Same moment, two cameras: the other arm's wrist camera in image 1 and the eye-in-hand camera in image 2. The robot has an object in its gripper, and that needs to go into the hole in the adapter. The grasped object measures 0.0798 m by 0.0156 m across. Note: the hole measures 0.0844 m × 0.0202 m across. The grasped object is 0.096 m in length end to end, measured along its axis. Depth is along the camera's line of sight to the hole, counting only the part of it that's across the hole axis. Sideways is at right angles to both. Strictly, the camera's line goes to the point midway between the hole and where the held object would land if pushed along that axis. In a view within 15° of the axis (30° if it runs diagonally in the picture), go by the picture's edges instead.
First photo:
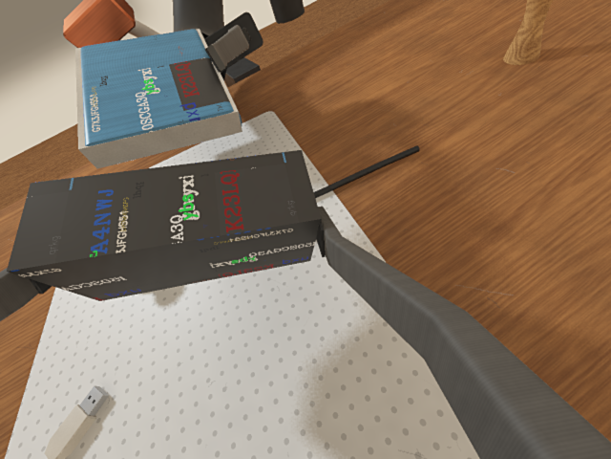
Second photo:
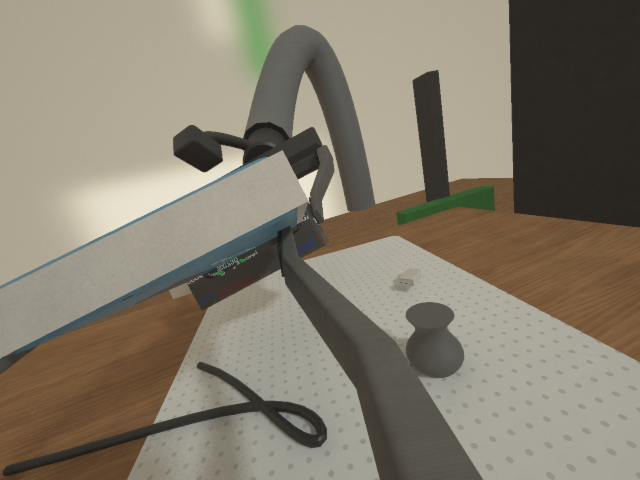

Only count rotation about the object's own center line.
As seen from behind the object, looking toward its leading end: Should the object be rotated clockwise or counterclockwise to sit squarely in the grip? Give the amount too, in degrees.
Clockwise, 20°
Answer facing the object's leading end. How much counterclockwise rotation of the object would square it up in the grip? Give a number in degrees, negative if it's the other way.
20
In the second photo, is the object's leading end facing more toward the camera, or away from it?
Away
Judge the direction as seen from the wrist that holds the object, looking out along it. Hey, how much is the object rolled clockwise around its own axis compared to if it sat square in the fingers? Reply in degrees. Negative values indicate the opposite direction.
-20
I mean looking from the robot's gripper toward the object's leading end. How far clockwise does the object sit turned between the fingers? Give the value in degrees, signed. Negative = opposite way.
-20
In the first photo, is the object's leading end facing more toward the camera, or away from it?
Toward
